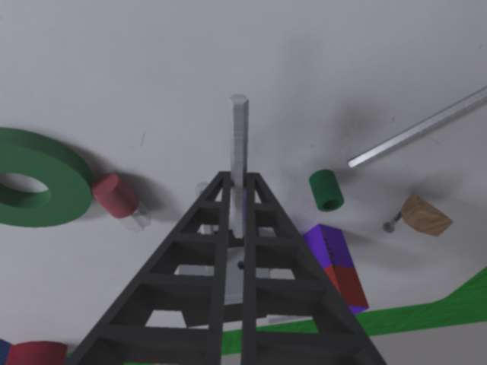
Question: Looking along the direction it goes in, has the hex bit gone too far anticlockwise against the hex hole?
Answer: No
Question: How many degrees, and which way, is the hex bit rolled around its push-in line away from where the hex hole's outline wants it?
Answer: 9° clockwise.
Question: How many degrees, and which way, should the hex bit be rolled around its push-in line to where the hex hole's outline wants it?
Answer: 9° counterclockwise.
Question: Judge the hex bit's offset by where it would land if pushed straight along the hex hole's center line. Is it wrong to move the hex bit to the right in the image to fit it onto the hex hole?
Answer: No
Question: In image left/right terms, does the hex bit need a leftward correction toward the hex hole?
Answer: No
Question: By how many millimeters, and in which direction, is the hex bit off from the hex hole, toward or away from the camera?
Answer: 1.3 mm toward the camera
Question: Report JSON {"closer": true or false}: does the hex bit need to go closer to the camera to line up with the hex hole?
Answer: {"closer": false}
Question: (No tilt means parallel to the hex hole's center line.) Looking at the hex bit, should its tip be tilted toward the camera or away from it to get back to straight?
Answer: toward
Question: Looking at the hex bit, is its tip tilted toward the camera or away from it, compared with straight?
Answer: away
